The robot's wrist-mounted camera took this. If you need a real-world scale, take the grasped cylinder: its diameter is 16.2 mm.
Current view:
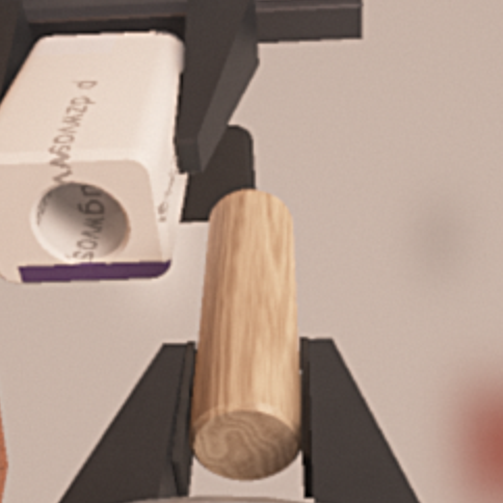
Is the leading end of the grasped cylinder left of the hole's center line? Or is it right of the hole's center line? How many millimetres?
Right, 32.1 mm
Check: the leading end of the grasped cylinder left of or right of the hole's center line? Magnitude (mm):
Right, 32.1 mm
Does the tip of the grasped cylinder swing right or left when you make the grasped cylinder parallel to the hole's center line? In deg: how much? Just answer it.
Right, 1°
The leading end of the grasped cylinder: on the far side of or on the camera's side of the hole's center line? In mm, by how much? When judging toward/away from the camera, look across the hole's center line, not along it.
Camera's side, 9.1 mm
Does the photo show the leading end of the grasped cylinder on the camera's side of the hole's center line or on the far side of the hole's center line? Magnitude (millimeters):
Camera's side, 9.1 mm
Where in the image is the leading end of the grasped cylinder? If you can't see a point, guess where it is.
[251, 224]
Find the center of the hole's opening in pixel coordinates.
[80, 225]
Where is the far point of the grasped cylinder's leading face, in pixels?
[243, 254]
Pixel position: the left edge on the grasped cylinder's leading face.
[214, 216]
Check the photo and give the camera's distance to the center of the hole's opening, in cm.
17.9 cm
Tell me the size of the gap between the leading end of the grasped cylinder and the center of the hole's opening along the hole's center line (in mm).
1.3 mm
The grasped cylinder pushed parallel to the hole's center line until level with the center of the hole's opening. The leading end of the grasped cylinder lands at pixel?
[251, 220]
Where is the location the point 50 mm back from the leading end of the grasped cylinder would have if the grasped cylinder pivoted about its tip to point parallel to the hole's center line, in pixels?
[240, 402]
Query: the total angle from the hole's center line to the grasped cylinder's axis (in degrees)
1°
